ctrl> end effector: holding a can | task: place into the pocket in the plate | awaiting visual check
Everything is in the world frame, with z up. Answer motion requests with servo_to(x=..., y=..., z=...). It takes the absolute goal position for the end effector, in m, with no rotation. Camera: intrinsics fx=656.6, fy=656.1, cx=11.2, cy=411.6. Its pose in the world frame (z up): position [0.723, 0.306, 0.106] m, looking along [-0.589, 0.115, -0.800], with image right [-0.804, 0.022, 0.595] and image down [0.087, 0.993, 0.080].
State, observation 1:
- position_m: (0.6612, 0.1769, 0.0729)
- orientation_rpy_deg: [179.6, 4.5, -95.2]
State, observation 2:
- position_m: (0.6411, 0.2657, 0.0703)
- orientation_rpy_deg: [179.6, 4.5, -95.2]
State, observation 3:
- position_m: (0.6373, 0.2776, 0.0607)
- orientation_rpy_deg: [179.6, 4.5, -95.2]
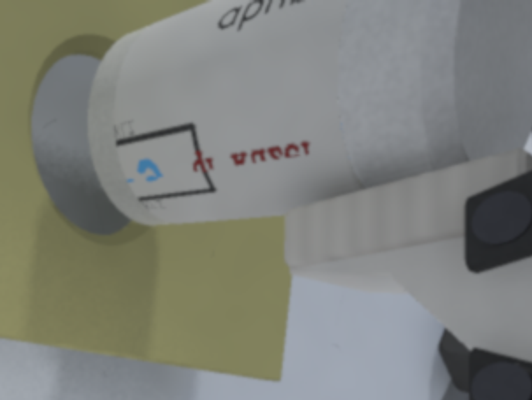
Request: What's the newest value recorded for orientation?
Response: [179.6, 4.5, -95.2]

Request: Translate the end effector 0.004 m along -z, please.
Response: servo_to(x=0.6373, y=0.2776, z=0.0567)

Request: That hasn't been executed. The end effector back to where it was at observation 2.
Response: servo_to(x=0.6411, y=0.2657, z=0.0703)

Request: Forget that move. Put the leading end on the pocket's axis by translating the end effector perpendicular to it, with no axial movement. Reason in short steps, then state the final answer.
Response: Now at (0.6373, 0.2776, 0.0607)
Move by (0.0013, 0.0000, 0.0000)
x: 0.6373 + 0.0013 = 0.6386
y: 0.2776 + 0.0000 = 0.2776
z: 0.0607 + 0.0000 = 0.0607
Answer: servo_to(x=0.6386, y=0.2776, z=0.0607)
